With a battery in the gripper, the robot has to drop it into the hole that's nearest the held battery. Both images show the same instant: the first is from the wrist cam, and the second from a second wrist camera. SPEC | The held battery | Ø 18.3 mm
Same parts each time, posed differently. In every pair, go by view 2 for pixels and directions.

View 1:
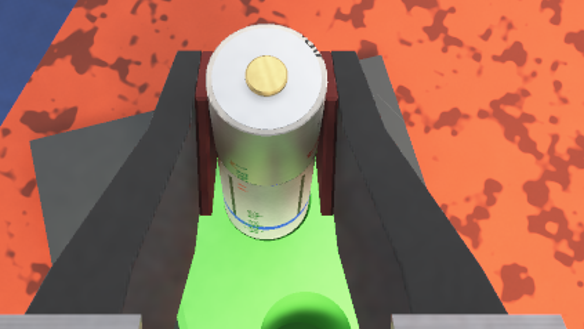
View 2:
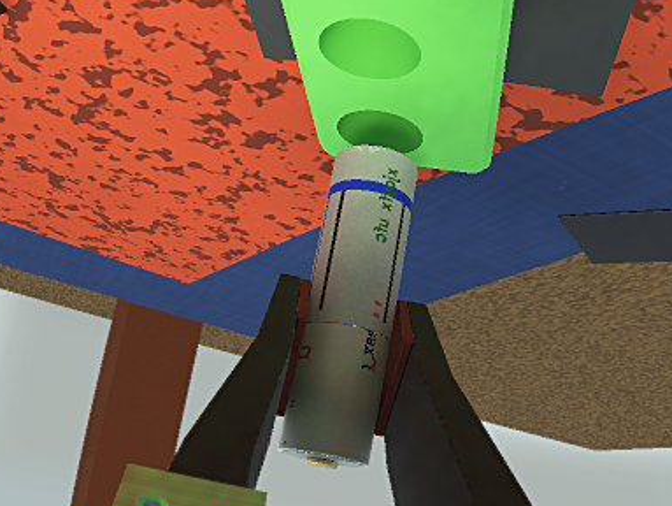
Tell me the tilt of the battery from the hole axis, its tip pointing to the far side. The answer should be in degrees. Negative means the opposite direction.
0

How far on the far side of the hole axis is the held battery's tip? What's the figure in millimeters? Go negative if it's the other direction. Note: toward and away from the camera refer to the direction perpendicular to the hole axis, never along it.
-3

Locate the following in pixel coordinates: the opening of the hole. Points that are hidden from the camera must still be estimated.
[379, 133]

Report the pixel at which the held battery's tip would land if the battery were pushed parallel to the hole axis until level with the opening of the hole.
[383, 127]

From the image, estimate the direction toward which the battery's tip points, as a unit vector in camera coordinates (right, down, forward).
[0.18, -0.96, 0.23]

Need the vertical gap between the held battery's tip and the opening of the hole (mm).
9 mm

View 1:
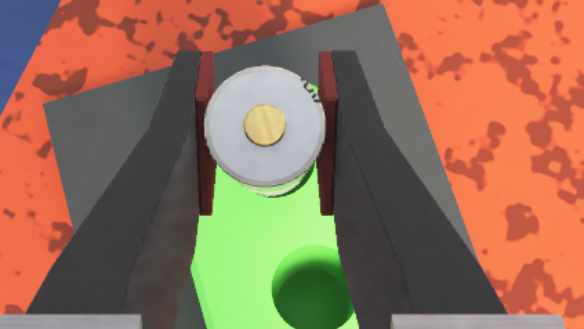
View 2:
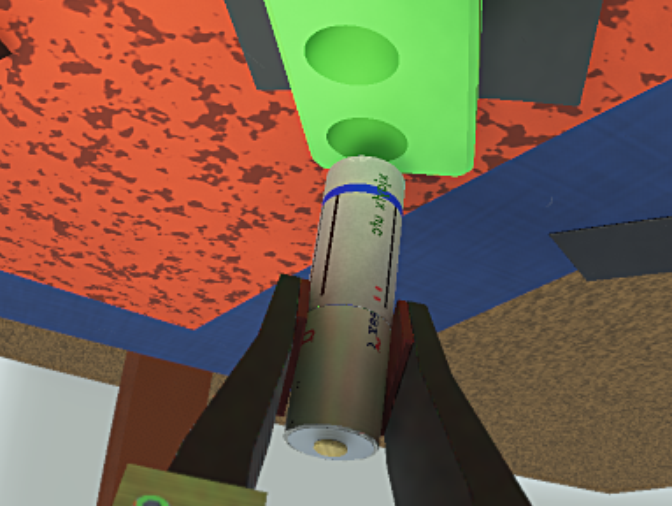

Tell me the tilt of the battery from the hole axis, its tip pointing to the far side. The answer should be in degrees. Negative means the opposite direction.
11

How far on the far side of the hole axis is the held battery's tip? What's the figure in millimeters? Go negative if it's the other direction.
-3

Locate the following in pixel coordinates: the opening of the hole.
[367, 141]

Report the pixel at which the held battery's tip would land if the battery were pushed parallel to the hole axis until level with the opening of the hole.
[372, 135]

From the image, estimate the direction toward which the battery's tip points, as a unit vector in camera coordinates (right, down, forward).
[0.12, -0.88, 0.47]

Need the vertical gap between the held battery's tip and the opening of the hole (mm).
13 mm
